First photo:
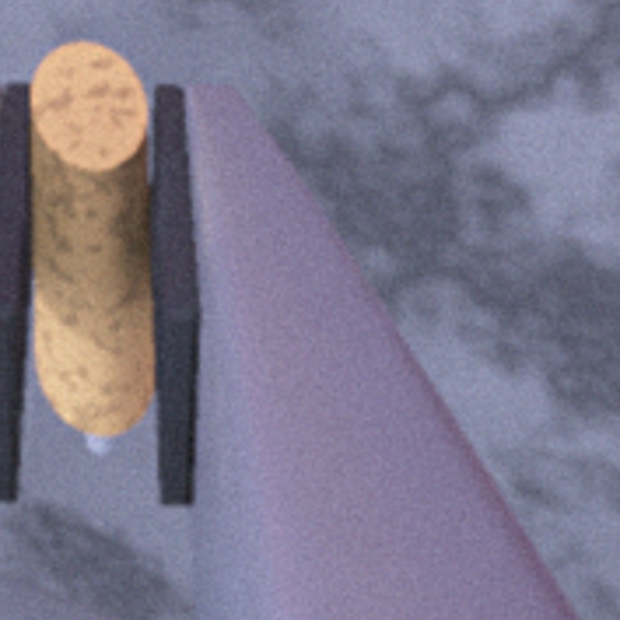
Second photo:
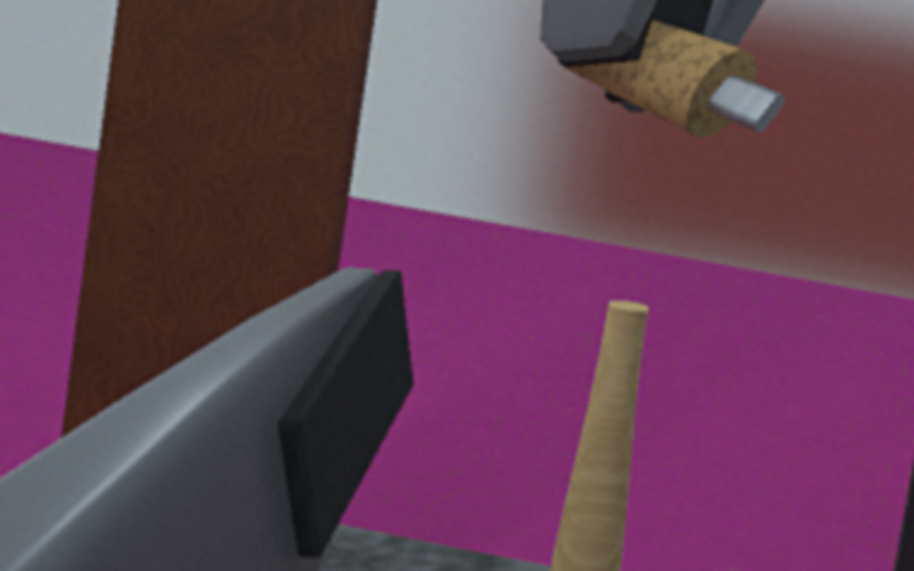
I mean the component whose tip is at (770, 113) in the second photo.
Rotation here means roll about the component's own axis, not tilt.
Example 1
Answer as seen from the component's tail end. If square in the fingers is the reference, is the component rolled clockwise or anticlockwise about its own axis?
Anticlockwise
